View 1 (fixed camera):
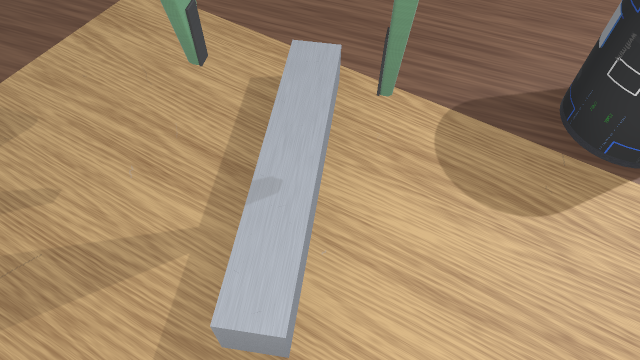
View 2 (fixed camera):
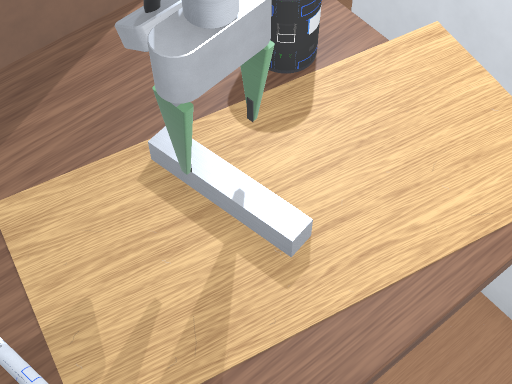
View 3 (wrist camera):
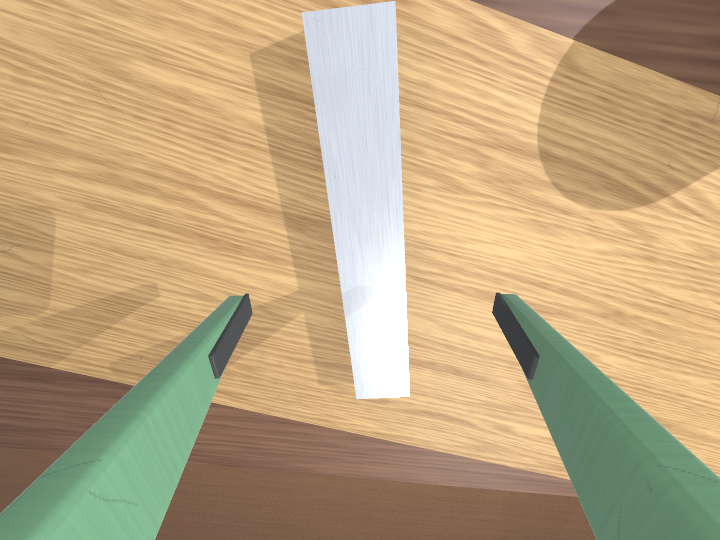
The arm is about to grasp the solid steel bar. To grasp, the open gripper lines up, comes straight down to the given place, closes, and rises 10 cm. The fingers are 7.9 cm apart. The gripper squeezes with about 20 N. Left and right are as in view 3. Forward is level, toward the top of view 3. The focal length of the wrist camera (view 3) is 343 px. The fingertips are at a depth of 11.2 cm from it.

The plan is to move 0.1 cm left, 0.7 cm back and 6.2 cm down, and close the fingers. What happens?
It's held firmly, and lifts cleanly.

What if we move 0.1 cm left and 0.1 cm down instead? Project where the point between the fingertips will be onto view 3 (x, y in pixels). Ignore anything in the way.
(366, 301)
